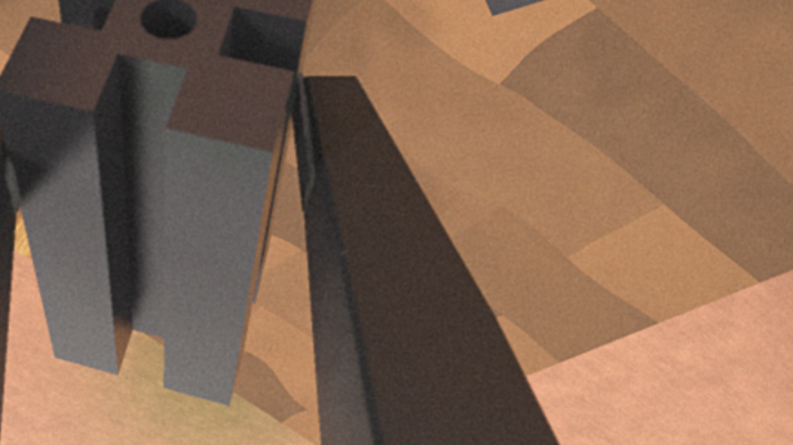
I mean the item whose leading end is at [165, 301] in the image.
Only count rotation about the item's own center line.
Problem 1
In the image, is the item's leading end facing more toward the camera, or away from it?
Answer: away
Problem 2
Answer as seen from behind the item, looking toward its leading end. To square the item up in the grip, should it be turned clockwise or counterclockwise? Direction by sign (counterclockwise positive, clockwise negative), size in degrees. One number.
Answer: +16
